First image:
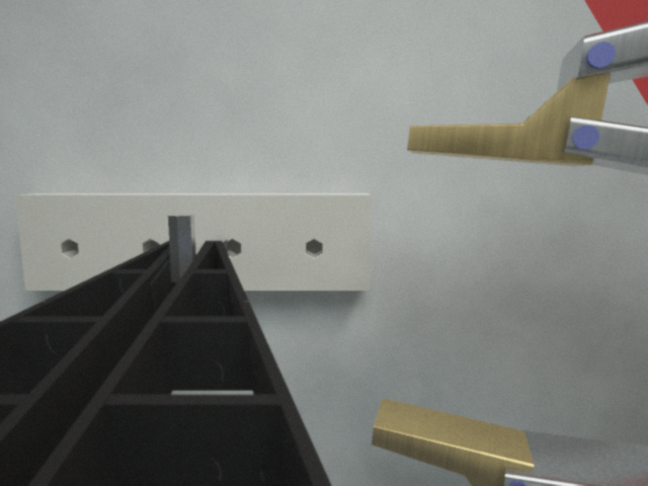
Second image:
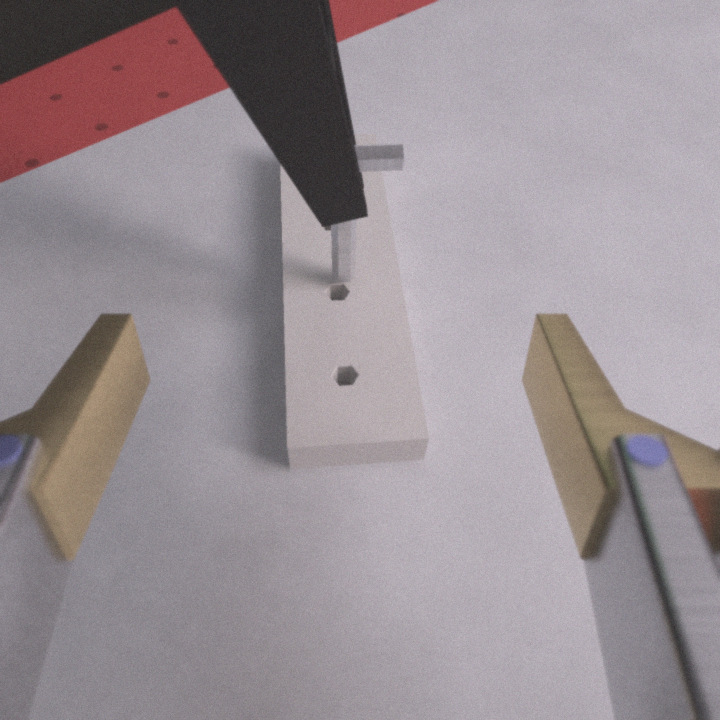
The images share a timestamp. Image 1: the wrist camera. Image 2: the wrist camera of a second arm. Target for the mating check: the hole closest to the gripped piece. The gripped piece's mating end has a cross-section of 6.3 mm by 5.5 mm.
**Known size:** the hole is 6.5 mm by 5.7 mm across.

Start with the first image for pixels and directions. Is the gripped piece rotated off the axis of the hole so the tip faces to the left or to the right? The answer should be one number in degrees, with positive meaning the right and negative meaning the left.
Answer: 0
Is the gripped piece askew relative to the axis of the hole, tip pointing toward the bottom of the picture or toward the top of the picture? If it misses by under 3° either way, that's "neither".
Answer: neither
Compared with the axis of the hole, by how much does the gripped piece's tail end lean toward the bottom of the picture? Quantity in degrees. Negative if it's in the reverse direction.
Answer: 0
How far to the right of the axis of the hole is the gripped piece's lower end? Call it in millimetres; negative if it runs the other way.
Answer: -3.9
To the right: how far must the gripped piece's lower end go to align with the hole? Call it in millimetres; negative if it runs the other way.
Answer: +3.9
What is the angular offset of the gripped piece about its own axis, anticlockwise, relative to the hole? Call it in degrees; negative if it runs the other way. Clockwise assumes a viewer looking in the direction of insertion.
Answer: 0
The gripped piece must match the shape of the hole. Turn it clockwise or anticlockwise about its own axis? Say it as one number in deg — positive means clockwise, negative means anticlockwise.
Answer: 0
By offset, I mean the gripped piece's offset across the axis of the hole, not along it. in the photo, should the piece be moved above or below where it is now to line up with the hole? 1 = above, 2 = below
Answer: 2
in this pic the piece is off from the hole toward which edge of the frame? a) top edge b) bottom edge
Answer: a
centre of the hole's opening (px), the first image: [232, 248]
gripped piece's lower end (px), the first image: [219, 243]
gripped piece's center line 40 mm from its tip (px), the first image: [180, 269]
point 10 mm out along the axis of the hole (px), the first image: [226, 253]
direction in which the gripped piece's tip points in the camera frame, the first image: [0.00, -0.16, 0.99]
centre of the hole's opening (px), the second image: [337, 292]
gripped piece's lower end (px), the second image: [343, 275]
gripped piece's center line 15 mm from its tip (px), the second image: [343, 234]
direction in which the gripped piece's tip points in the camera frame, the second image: [-0.02, 0.58, 0.81]
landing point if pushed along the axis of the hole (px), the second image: [343, 281]
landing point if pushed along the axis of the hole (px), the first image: [220, 242]
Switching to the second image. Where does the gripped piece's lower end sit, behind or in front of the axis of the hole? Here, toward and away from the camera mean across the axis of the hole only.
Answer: behind
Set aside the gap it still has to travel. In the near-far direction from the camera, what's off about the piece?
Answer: It's too far from the camera.
